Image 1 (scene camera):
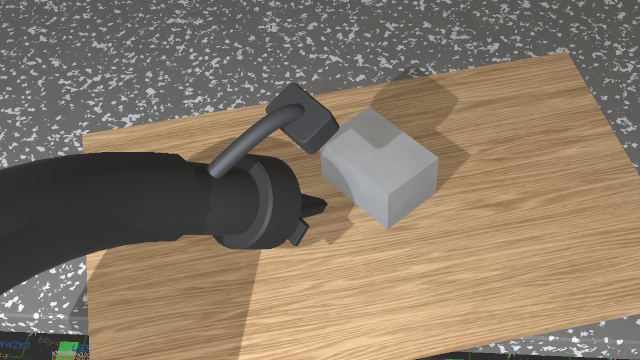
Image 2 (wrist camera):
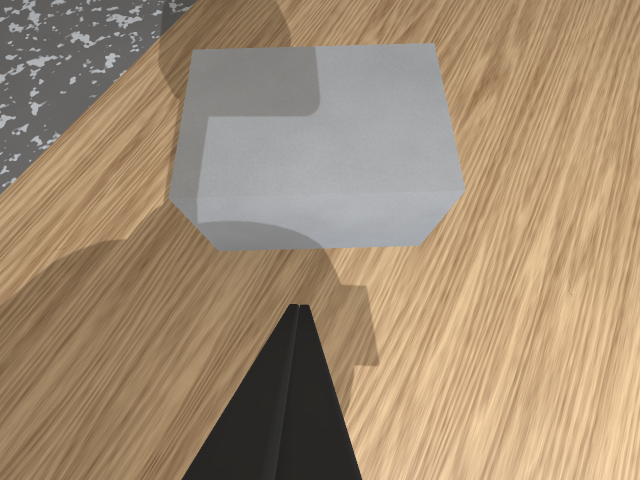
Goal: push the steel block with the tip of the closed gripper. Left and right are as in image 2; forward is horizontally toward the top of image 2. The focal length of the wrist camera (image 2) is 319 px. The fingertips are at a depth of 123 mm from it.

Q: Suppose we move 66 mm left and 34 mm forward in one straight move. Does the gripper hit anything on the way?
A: No.
